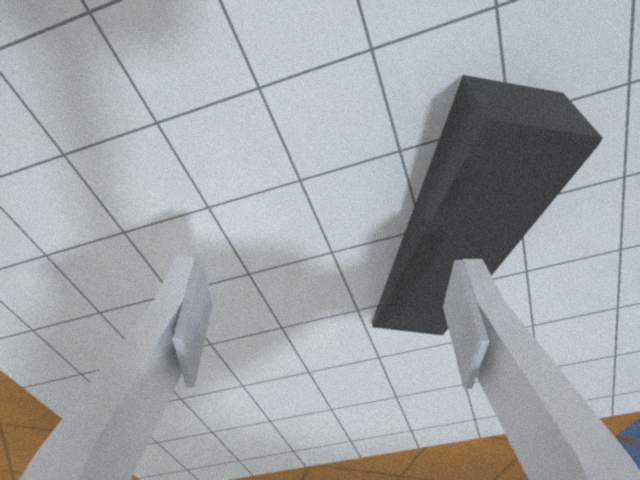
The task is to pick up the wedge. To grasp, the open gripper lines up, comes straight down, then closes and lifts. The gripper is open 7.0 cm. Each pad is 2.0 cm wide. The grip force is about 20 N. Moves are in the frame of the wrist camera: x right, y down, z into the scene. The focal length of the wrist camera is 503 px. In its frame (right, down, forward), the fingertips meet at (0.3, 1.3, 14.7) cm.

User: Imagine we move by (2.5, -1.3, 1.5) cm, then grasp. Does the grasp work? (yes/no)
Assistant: no

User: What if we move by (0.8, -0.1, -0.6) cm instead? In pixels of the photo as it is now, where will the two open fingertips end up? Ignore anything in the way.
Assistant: (234, 280) and (483, 281)
